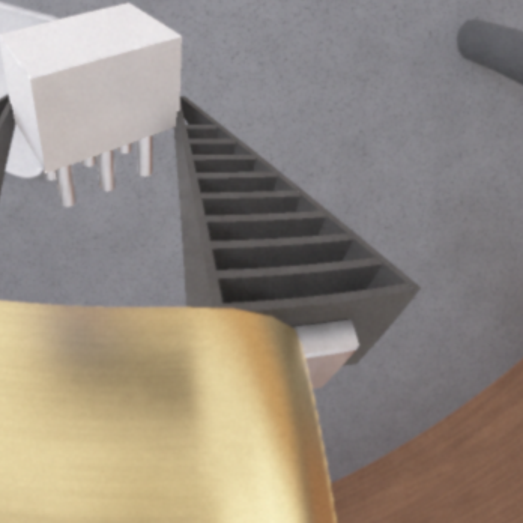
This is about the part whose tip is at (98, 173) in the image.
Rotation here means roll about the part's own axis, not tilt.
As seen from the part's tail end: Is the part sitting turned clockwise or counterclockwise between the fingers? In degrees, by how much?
counterclockwise, 29 degrees
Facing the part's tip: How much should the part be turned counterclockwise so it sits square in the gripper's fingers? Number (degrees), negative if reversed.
29
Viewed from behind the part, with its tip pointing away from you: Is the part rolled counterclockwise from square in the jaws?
yes
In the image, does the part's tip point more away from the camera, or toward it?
away
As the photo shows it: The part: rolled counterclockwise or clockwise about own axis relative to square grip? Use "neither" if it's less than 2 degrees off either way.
counterclockwise
